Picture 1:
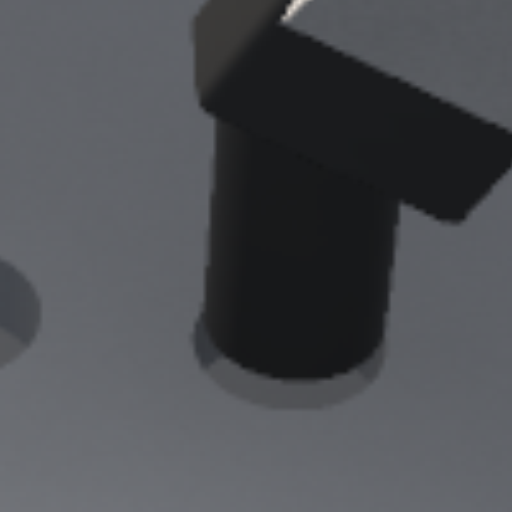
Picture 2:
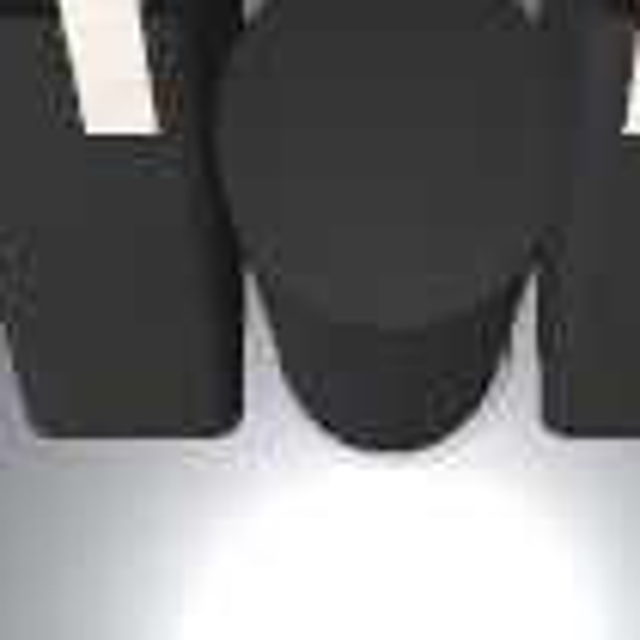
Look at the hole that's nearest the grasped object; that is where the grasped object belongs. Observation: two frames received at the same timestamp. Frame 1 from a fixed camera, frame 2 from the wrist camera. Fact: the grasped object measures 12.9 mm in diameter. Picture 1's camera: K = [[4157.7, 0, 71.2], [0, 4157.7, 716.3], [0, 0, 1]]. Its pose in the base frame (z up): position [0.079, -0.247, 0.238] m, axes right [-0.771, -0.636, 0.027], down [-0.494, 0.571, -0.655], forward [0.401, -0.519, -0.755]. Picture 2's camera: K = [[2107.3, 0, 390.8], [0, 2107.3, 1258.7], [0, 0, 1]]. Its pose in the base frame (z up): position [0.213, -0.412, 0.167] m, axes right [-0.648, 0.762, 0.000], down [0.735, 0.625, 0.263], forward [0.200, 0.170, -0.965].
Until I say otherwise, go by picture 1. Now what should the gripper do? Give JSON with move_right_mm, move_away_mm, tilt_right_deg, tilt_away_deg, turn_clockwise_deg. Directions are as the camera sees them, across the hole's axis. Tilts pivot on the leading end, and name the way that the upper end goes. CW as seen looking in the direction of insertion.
{"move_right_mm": -0.2, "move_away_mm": -0.3, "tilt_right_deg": 0, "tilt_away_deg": 0, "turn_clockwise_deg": 0}
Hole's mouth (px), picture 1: (289, 342)
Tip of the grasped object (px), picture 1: (294, 317)
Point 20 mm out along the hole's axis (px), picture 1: (309, 126)
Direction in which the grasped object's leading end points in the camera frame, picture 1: [-0.03, 0.65, 0.76]
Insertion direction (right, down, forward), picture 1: [-0.03, 0.66, 0.75]
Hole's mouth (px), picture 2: (394, 345)
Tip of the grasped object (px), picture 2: (390, 335)
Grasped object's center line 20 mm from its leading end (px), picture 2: (390, 268)
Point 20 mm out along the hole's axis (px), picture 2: (394, 281)
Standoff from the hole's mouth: 2.2 mm
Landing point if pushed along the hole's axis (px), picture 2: (390, 341)
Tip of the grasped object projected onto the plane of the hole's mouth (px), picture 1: (292, 339)
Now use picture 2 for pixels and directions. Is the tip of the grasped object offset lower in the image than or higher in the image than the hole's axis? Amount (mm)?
0.2 mm higher
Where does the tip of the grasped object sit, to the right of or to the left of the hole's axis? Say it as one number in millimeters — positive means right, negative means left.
-0.2
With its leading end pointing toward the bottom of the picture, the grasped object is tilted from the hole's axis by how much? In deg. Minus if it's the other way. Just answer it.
0
